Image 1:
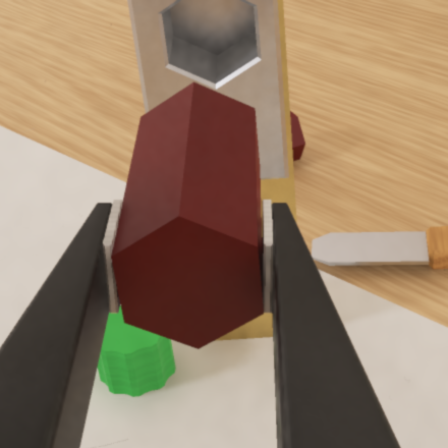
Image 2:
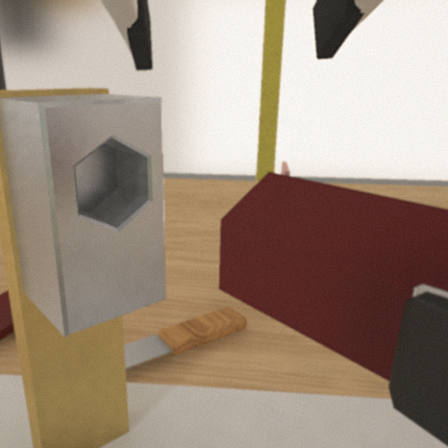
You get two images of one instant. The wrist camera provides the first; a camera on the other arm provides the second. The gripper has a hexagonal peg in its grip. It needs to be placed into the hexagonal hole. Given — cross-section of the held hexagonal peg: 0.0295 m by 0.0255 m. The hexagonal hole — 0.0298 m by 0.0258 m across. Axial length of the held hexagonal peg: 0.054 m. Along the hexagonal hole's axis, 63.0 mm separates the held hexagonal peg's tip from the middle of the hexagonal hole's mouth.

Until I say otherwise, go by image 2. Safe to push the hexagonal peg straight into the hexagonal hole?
Yes. It's lined up and straight, so push it straight in.
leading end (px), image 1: (201, 141)
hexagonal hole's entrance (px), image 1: (210, 37)
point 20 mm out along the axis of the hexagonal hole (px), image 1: (207, 65)
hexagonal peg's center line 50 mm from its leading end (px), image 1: (190, 271)
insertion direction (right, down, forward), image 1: [0.00, -0.56, 0.83]
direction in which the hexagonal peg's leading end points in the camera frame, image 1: [0.00, -0.56, 0.83]
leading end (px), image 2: (264, 240)
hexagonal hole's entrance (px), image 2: (116, 185)
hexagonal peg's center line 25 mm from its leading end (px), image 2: (377, 282)
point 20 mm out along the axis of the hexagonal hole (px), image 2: (150, 198)
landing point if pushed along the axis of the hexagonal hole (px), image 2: (116, 185)
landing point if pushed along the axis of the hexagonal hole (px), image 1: (210, 37)
